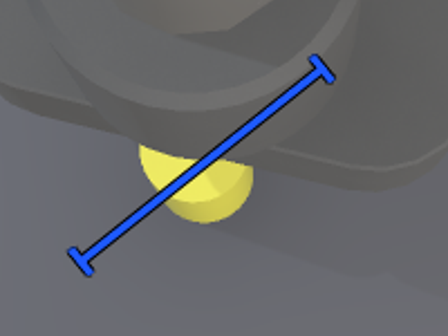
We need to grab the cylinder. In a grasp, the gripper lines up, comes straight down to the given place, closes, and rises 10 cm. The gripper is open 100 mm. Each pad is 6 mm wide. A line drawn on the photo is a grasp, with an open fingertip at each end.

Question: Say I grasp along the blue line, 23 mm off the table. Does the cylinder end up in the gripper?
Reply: Yes.
